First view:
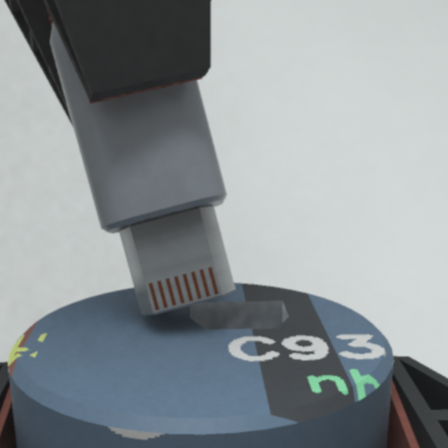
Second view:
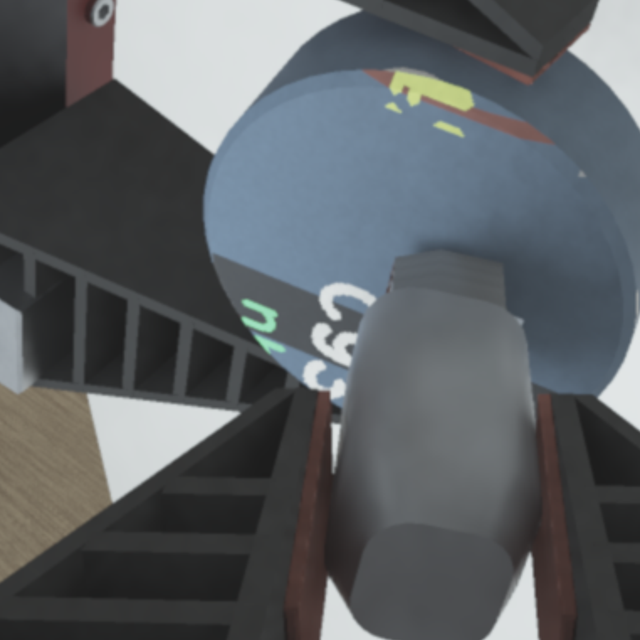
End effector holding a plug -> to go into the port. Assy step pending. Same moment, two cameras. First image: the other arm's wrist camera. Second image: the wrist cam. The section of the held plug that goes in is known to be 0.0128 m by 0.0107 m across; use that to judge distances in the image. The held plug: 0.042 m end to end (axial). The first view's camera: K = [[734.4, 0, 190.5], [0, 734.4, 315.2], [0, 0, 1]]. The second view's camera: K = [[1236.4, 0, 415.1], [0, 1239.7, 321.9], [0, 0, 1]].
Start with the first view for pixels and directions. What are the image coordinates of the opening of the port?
(239, 314)
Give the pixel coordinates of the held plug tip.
(189, 303)
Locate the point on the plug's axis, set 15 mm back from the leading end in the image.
(159, 192)
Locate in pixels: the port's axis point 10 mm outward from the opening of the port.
(239, 244)
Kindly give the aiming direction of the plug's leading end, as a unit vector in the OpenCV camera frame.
[0.26, 0.96, 0.07]
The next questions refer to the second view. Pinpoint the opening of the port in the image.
(459, 343)
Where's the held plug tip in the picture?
(436, 304)
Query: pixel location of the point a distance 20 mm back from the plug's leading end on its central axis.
(433, 416)
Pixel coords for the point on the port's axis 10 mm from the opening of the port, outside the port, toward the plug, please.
(429, 405)
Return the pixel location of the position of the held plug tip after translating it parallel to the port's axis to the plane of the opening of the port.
(444, 287)
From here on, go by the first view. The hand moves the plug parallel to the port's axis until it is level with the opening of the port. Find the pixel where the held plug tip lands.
(189, 323)
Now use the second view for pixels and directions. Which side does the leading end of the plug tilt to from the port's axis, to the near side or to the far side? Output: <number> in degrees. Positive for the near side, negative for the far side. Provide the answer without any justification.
-16
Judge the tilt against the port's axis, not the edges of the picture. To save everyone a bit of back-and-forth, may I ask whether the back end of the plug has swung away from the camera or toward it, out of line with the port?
Toward
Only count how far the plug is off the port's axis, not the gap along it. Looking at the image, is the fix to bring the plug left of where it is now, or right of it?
The fix is to bring it right.
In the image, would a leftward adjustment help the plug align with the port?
No
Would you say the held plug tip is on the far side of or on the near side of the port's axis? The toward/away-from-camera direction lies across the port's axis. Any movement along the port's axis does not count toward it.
near side
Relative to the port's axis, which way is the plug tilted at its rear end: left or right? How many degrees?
13° right
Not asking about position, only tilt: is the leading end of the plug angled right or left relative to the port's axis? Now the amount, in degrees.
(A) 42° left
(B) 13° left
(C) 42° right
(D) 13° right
B
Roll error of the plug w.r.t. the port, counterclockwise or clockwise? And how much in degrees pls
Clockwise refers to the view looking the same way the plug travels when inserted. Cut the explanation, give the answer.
1° counterclockwise
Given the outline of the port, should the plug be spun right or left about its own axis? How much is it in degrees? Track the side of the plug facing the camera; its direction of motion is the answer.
1° right
